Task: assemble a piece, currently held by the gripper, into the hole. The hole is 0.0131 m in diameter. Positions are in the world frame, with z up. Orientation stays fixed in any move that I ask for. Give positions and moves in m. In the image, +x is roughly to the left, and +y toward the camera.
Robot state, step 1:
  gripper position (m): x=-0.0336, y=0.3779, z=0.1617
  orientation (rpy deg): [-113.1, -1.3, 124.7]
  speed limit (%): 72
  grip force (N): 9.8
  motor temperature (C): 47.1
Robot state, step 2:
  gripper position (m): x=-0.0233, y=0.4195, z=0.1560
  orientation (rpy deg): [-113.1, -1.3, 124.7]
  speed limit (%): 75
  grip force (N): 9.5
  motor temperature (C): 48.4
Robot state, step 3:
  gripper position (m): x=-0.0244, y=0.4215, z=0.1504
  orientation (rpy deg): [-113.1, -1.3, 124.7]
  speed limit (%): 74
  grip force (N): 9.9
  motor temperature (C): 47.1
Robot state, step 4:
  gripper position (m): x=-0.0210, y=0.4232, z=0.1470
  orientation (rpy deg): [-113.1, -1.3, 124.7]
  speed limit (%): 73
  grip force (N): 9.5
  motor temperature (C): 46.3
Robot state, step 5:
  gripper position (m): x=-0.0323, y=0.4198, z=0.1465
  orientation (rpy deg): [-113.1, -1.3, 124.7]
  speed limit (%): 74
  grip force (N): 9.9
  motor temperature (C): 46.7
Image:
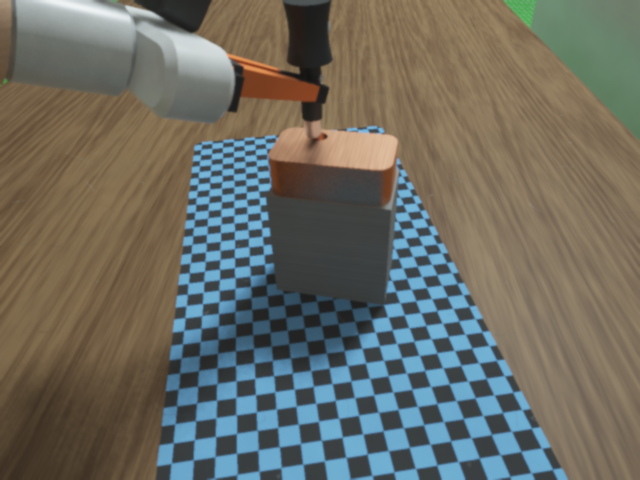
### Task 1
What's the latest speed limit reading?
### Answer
74%
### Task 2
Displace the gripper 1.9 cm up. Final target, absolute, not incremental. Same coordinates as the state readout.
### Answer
x=-0.0323, y=0.4198, z=0.1655
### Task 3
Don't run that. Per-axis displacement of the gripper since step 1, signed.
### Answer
x=0.0013, y=0.0419, z=-0.0152
